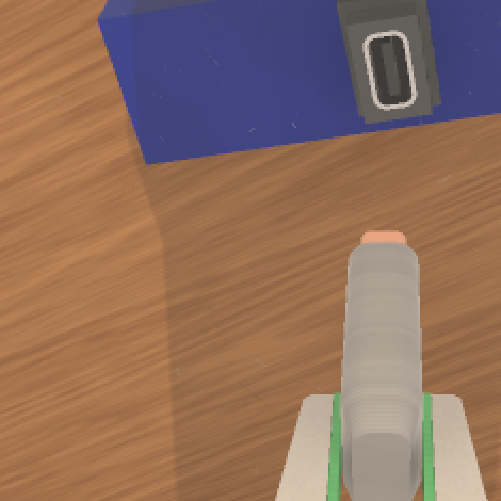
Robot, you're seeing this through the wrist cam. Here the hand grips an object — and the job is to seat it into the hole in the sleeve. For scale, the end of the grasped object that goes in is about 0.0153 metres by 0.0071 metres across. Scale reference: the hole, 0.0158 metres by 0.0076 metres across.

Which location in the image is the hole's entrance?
(390, 71)

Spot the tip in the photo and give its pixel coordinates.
(383, 270)

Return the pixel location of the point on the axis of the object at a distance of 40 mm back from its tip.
(381, 444)

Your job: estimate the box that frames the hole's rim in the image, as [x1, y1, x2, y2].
[366, 33, 413, 106]

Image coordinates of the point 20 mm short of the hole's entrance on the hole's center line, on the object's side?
(390, 113)

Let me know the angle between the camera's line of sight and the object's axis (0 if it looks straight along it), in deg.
35 deg

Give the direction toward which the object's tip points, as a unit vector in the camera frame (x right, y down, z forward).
[0.00, -0.60, 0.80]

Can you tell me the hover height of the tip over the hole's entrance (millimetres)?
74.5 mm

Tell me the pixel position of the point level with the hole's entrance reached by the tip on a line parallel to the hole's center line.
(385, 71)

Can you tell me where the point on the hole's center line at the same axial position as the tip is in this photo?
(389, 269)

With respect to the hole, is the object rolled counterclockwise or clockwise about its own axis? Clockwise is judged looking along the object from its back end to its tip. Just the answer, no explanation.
clockwise

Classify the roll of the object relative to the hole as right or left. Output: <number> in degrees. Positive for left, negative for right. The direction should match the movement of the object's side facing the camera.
-9

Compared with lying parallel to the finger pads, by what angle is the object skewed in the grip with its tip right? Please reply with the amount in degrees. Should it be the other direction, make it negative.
0

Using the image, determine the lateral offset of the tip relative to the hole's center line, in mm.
1.0 mm
